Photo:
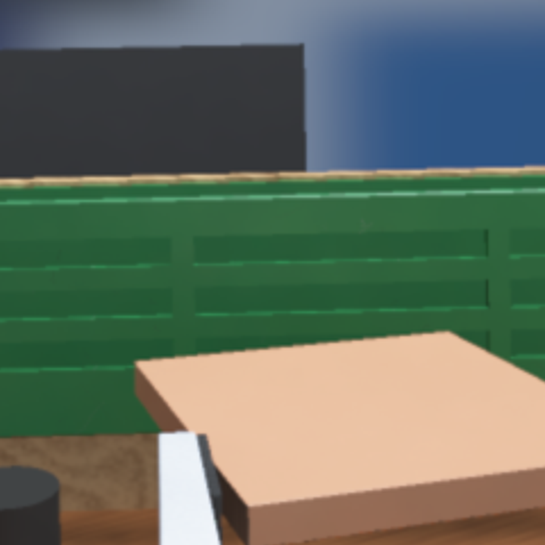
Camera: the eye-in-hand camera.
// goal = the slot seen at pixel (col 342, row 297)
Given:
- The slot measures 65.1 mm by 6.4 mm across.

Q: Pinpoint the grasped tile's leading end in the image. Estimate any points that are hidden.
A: [297, 361]
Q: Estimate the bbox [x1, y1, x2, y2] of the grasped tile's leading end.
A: [134, 331, 447, 393]
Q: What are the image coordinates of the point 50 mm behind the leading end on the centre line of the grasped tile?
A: [430, 464]
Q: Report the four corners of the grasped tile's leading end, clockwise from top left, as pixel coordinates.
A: [134, 361], [447, 331], [447, 361], [135, 393]
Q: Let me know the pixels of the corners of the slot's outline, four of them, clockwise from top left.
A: [194, 287], [488, 279], [488, 308], [195, 315]
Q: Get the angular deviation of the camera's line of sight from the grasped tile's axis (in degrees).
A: 28.4°
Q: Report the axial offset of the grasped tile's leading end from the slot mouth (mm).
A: 28.3 mm
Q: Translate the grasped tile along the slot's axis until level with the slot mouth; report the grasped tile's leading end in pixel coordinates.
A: [274, 323]
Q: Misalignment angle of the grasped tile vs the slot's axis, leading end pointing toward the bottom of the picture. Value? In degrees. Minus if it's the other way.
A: -0.9
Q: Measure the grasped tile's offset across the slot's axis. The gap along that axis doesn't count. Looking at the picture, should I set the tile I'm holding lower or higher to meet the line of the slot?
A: higher
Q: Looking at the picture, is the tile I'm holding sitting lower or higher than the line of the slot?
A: lower
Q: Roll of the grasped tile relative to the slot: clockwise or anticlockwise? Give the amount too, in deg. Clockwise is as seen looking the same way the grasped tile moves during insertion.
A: 0.0°
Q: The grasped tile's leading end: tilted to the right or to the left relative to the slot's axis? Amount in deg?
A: left, 12.7°
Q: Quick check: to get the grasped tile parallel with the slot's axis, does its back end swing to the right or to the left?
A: left
